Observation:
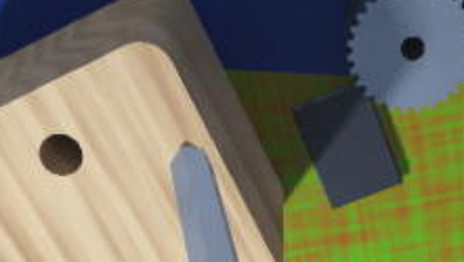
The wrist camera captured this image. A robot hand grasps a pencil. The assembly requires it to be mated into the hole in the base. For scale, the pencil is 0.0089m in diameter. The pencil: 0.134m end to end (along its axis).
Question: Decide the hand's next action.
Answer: Swing the pencil's tail end 7° left and 4° away from the camera, pivoting on its leading end. Shift the pencil 25.0 mm left and 16.3 mm away from the camera. Then guide it straight in.
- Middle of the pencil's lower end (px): [185, 142]
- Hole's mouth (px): [61, 154]
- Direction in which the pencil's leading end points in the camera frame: [-0.11, -0.52, 0.85]
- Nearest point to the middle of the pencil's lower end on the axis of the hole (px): [54, 171]
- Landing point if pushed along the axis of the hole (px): [188, 126]
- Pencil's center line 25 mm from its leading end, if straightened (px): [176, 186]
